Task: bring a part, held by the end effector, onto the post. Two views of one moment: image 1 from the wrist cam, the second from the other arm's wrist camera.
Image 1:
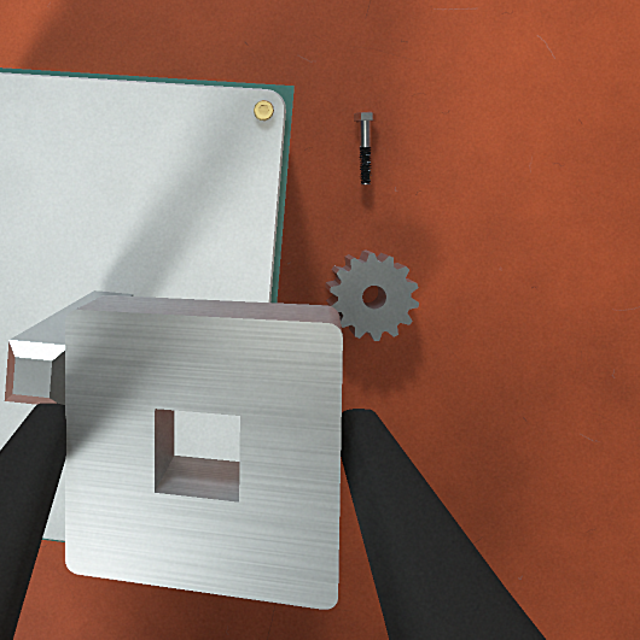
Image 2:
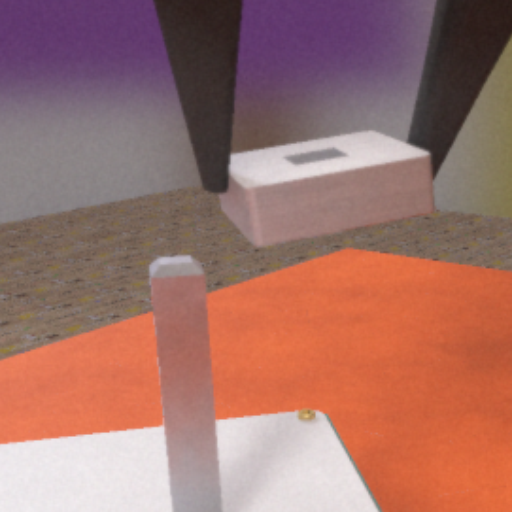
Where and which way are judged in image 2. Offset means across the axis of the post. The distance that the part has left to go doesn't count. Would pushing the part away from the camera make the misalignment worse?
Yes
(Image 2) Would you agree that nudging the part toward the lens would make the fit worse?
No
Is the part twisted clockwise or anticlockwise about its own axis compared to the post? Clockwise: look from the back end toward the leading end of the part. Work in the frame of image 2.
Anticlockwise
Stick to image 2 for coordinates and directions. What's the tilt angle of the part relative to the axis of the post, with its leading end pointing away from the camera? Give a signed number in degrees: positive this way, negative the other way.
3
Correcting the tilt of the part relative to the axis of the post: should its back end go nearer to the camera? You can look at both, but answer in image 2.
No
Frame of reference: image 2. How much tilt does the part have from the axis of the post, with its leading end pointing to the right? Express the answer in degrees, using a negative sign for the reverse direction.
6
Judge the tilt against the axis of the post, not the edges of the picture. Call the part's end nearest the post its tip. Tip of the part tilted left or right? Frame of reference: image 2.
Right
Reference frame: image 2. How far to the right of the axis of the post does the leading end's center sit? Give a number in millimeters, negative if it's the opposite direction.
29
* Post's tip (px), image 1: [32, 377]
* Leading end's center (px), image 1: [211, 421]
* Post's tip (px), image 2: [175, 259]
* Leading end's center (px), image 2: [322, 210]
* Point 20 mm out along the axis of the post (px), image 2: [166, 153]
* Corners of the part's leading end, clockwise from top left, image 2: [220, 209], [377, 179], [438, 212], [255, 249]
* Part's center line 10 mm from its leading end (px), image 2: [315, 159]
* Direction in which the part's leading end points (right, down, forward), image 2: [0.11, 0.92, 0.39]
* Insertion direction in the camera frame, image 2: [0.01, 0.94, 0.33]
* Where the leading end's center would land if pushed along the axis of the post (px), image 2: [324, 250]
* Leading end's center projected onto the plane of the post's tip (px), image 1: [214, 403]
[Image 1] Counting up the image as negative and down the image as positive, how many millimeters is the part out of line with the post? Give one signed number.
+3 mm
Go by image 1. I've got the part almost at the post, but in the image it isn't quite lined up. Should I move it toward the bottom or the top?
top
